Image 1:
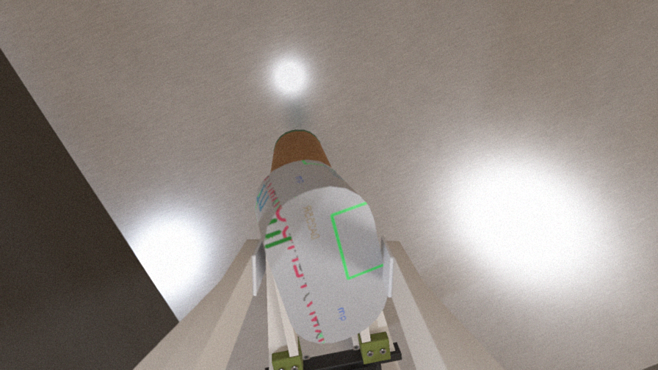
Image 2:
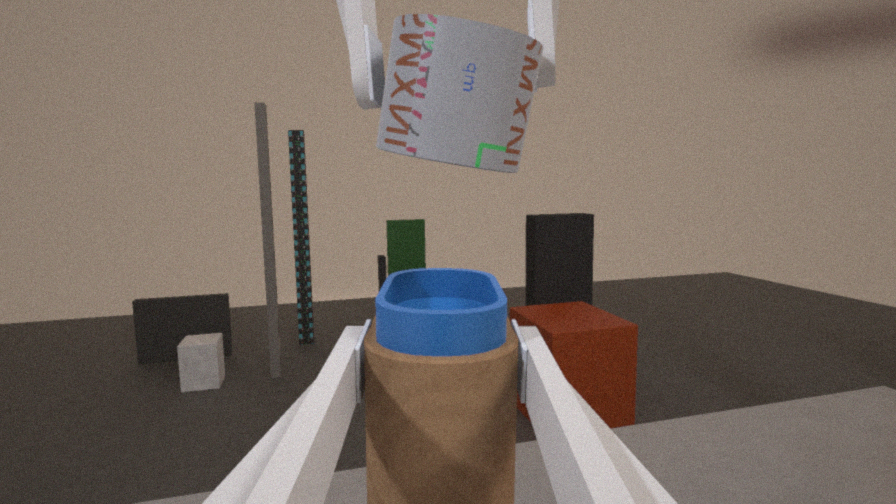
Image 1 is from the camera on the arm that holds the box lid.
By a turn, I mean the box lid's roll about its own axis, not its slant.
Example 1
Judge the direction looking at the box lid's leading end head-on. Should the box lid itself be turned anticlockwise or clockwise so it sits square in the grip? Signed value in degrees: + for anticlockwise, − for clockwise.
15
